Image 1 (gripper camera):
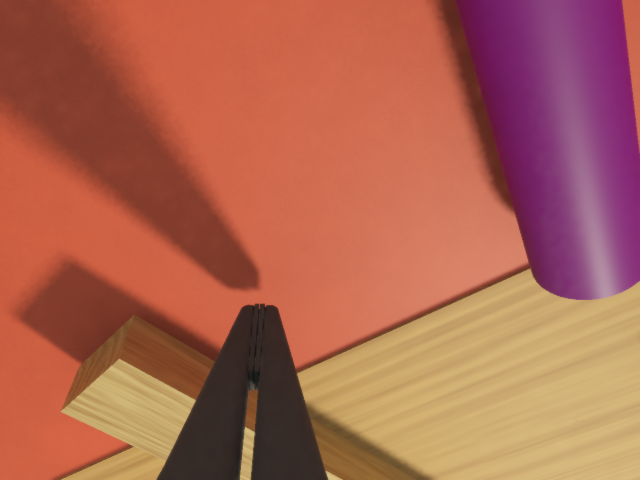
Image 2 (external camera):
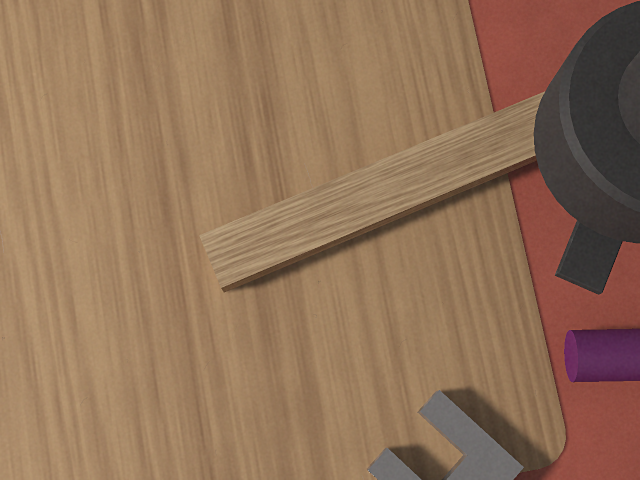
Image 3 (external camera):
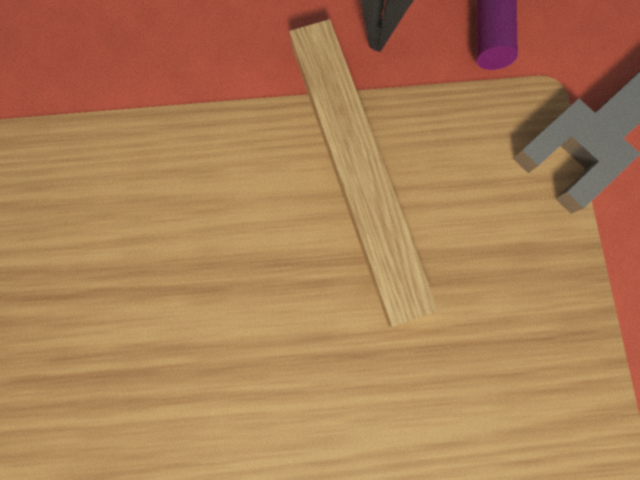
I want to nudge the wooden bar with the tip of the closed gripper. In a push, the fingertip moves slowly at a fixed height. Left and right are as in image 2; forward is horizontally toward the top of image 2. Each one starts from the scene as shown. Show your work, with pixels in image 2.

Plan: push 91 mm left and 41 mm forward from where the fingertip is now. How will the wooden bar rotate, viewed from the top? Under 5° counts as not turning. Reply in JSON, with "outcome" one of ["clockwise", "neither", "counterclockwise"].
Center of mass: (398, 186)
Path: (573, 200) to (392, 122)
Looking along the push, its line passes 31 mm right of the center of mass.
Pushing on the right turns it counterclockwise.
Answer: {"outcome": "counterclockwise"}

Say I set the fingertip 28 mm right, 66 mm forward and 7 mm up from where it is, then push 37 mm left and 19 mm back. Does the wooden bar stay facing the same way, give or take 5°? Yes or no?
Center of mass: (398, 186)
Path: (625, 71) to (555, 106)
The line of the push goes through the center of mass.
That leaves almost no lever to turn it.
Answer: Yes

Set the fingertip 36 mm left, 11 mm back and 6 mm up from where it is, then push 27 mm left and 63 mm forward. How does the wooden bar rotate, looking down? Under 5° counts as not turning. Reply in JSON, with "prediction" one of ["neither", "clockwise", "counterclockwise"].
Center of mass: (398, 186)
Path: (505, 219) to (447, 98)
Looking along the push, its line passes 42 mm right of the center of mass.
Pushing on the right turns it counterclockwise.
Answer: {"prediction": "counterclockwise"}

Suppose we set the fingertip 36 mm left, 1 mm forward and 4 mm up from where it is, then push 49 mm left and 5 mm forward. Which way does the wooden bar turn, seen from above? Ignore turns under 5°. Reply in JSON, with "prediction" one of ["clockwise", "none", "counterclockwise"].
Center of mass: (398, 186)
Path: (504, 196) to (405, 186)
The line of the push goes through the center of mass.
The fingertip meets that side 61° from head-on, so it slides along it, and the force ends up right of the center of mass.
That turns it counterclockwise.
Answer: {"prediction": "counterclockwise"}

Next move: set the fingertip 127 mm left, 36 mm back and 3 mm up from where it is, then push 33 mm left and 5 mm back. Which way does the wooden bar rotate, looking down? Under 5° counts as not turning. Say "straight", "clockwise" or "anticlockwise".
Center of mass: (398, 186)
Path: (322, 269) to (254, 278)
Looking along the push, its line passes 37 mm left of the center of mass.
The fingertip meets that side 75° from head-on, so it slides along it, and the force ends up near the center of mass.
Answer: straight

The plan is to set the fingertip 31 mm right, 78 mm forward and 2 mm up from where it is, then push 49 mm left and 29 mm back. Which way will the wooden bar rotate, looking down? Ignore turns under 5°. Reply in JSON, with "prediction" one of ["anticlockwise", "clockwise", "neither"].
Center of mass: (398, 186)
Path: (626, 52) to (535, 106)
The line of the push goes through the center of mass.
That leaves almost no lever to turn it.
Answer: {"prediction": "neither"}
